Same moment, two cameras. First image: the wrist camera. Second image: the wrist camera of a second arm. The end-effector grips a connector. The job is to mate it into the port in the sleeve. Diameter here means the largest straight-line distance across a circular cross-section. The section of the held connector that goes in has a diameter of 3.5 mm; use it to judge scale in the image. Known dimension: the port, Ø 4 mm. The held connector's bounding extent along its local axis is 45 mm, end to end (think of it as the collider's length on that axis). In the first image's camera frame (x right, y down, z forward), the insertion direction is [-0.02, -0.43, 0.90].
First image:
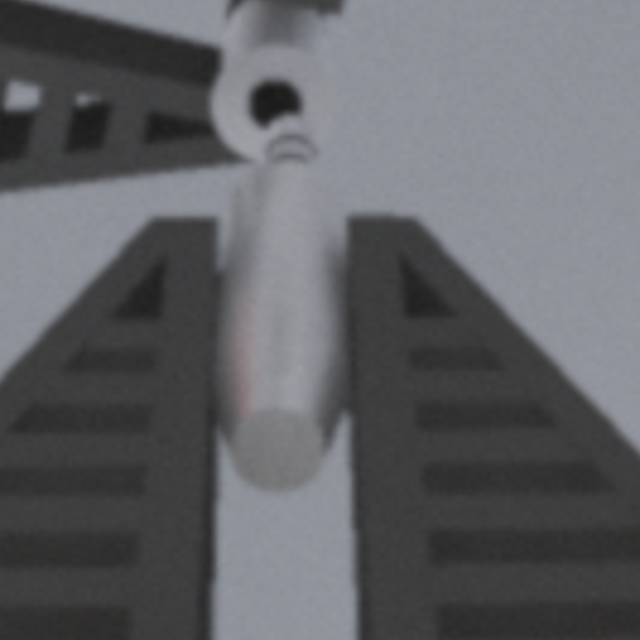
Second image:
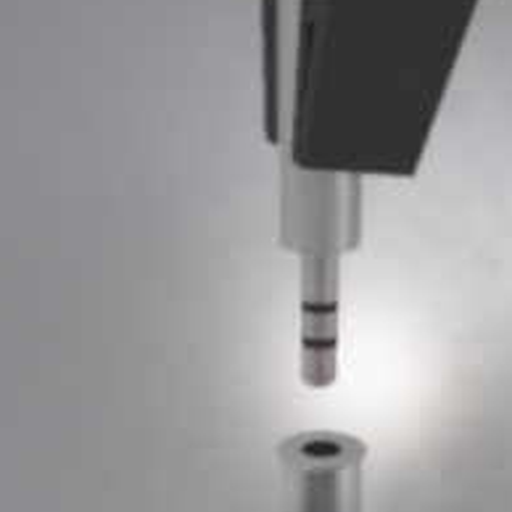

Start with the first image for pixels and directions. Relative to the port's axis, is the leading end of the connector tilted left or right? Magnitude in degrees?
1° right
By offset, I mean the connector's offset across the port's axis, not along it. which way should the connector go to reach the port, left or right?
left
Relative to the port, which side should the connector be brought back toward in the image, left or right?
Left
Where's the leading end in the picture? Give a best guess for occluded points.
x=291, y=137
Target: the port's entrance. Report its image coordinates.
x=275, y=104
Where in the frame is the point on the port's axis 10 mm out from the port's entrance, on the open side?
x=274, y=154
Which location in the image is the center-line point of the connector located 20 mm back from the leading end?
x=286, y=253
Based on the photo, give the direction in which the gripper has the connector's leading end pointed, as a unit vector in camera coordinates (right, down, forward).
[0.00, -0.43, 0.90]
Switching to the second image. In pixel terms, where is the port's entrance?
x=321, y=449
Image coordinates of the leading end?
x=319, y=383
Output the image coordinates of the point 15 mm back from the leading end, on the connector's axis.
x=320, y=232
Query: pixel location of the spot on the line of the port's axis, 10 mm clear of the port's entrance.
x=321, y=352
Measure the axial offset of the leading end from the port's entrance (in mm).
6.4
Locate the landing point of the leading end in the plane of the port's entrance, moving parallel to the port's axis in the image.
x=319, y=444
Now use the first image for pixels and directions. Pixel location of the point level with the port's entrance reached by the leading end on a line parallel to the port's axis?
x=291, y=106
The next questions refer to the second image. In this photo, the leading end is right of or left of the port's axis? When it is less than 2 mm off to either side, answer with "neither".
neither
